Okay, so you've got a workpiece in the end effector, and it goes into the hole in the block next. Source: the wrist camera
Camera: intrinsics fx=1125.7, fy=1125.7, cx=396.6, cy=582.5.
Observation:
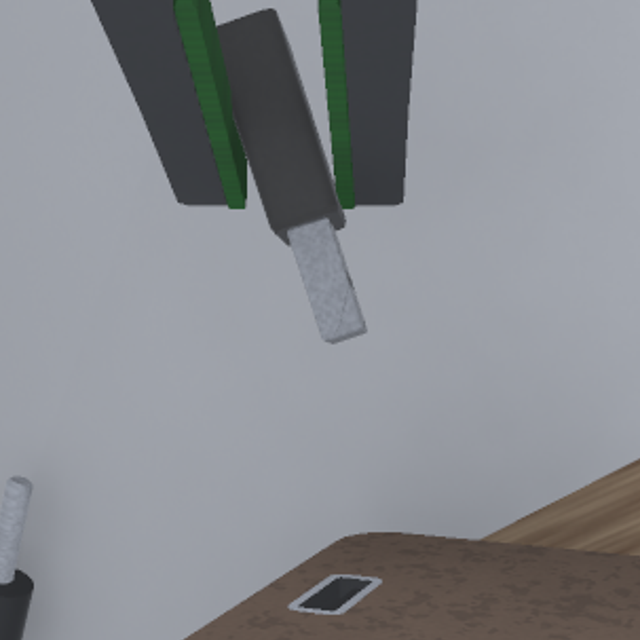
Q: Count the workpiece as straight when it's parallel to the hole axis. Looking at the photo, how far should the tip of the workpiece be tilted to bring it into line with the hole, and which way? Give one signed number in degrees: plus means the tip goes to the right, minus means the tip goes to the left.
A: -17.6°

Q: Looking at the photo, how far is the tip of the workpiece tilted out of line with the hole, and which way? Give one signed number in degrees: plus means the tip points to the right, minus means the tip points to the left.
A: 17.6°

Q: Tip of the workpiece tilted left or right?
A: Right

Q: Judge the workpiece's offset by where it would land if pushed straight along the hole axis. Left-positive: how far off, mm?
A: -2 mm

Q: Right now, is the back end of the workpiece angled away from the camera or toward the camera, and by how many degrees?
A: Away from the camera, 8.5 degrees
